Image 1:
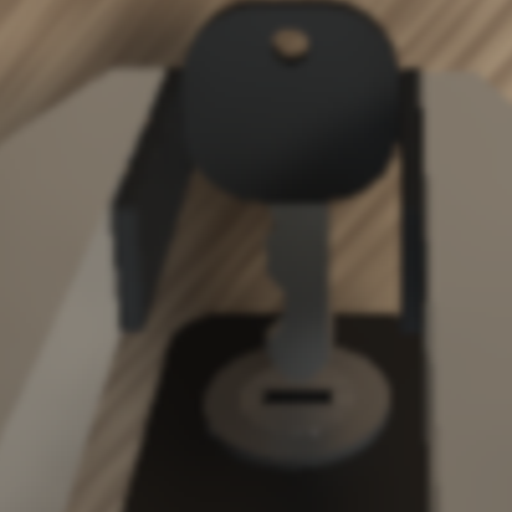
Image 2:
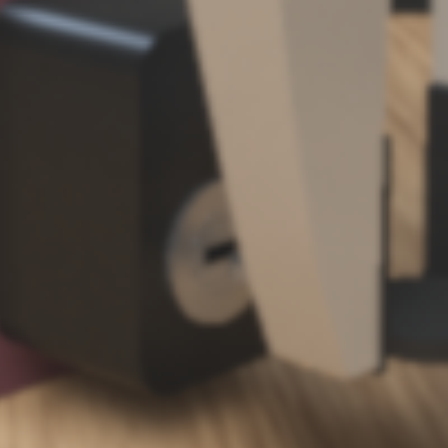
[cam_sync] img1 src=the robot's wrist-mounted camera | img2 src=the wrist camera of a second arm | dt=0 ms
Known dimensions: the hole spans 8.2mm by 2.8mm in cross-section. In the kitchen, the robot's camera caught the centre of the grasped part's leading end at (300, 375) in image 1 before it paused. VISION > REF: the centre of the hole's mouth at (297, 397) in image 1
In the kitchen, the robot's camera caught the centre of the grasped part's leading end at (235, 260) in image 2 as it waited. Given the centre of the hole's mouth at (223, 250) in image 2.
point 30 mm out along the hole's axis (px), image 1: (291, 169)
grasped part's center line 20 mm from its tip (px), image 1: (296, 225)
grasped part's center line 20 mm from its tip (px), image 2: (341, 292)
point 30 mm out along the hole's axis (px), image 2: (384, 299)
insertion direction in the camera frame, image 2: [-0.72, -0.13, 0.68]
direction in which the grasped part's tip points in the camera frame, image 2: [-0.72, -0.13, 0.68]
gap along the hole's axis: 2.5 mm
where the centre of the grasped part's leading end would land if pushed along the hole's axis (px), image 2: (222, 256)
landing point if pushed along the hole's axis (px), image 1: (300, 393)
